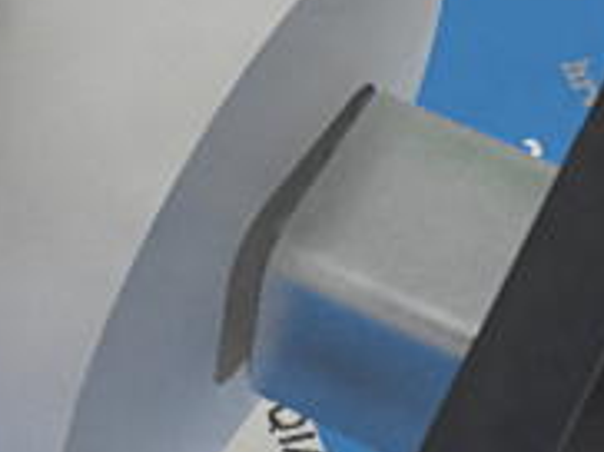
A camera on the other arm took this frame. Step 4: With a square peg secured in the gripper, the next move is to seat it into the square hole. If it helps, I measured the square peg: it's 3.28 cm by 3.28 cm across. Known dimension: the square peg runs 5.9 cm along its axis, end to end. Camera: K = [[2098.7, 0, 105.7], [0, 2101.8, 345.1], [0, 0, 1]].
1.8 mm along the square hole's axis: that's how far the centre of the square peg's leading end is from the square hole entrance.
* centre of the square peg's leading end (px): (307, 239)
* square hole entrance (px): (294, 236)
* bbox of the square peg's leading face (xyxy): [241, 79, 375, 393]
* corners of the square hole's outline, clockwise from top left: (381, 60), (344, 232), (210, 405), (234, 241)
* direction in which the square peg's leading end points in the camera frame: [-0.87, -0.42, 0.27]
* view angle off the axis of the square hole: 76.2°
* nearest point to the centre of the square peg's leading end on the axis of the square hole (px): (306, 243)
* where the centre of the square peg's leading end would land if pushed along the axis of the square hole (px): (295, 232)
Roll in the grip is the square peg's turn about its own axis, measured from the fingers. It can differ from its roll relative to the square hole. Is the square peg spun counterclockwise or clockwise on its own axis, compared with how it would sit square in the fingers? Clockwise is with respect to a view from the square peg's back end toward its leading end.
clockwise
